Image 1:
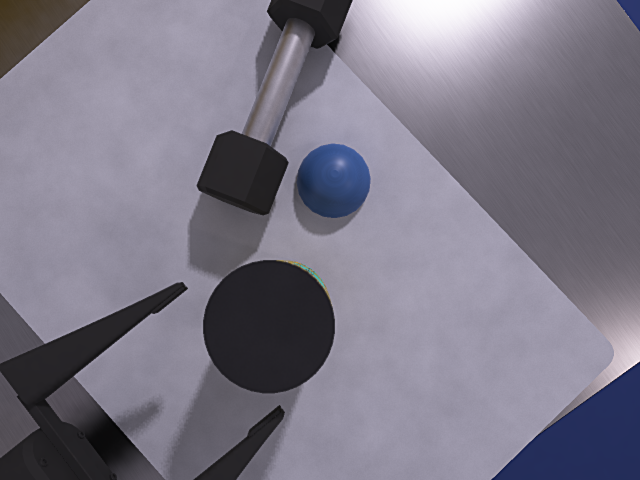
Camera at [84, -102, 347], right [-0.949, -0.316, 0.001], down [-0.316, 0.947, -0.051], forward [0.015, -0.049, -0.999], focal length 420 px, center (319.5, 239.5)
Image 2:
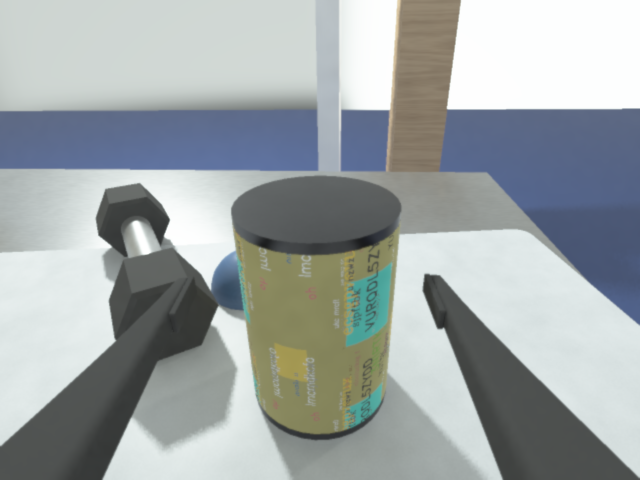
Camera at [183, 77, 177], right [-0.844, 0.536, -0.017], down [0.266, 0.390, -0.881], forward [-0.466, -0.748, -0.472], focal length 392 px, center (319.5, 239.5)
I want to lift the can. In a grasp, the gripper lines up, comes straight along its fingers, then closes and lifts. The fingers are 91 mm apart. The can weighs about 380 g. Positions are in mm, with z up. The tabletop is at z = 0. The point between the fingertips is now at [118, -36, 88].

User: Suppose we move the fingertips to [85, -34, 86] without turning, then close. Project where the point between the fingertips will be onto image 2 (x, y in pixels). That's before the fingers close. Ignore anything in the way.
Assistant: [374, 265]

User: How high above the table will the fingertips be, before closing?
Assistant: 86 mm

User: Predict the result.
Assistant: A finger hits the can on the way in.
